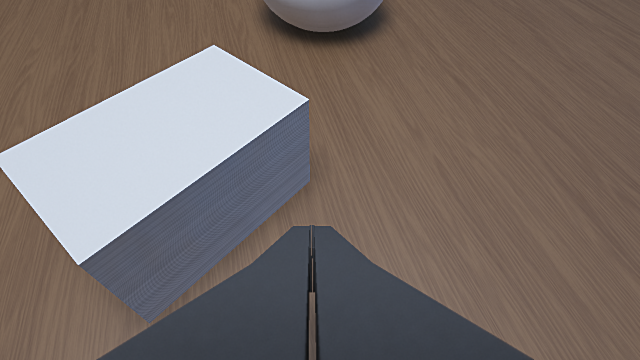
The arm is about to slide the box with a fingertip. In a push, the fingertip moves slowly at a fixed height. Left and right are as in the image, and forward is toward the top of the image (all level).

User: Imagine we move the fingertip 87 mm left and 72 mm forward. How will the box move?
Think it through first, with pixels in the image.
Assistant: The push goes from (311, 244) to (150, 121).
In the image, it goes mostly left.
The center of mass is at (184, 171). Projected to the push's height, it's at (169, 137).
The push's line passes through the center of mass.
Pushing left, through the center of mass, slides it with almost no turn.
Answer: It slides along with almost no turn.
